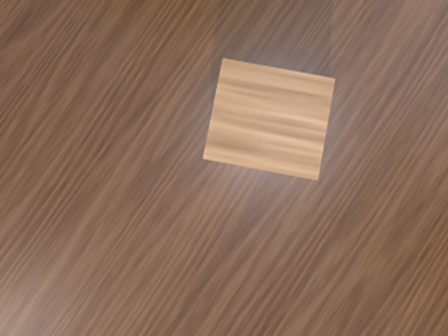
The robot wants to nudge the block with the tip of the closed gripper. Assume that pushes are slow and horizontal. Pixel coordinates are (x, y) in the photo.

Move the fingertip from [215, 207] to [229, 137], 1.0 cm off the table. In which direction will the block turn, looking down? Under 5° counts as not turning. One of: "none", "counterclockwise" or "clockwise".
clockwise
